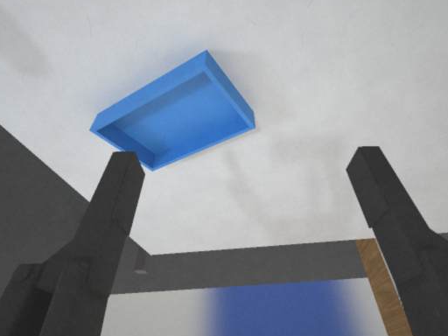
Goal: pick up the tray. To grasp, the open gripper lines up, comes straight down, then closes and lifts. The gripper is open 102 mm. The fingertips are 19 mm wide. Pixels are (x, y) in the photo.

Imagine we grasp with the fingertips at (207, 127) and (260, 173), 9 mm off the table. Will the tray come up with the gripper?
Yes
